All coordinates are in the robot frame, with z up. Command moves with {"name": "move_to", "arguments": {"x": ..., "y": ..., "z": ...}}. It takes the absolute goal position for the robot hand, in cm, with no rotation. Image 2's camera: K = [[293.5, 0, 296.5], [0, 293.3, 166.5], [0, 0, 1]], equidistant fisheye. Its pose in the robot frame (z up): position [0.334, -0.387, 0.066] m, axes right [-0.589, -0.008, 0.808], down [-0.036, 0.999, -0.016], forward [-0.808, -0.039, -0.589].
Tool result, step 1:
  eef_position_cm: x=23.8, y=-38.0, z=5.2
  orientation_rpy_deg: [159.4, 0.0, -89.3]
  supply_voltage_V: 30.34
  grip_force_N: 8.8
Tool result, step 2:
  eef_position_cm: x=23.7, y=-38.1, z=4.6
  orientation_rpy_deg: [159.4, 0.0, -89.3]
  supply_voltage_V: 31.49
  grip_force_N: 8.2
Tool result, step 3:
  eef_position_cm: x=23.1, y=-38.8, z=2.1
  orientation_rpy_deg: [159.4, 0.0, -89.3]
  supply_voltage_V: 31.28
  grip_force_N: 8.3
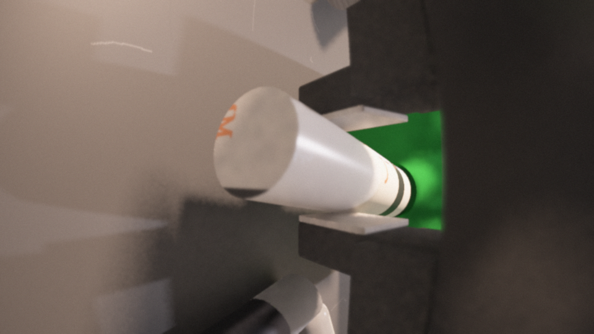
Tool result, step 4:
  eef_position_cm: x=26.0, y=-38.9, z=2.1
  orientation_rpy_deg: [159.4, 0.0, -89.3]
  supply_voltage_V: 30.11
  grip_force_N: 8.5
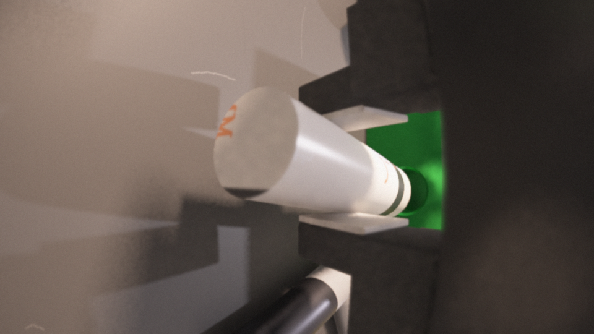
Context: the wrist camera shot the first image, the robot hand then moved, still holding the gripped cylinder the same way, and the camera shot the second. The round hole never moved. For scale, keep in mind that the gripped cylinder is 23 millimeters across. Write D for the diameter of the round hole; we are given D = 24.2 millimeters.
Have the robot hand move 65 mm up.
{"name": "move_to", "arguments": {"x": 26.0, "y": -38.9, "z": 8.6}}

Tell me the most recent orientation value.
[159.4, 0.0, -89.3]
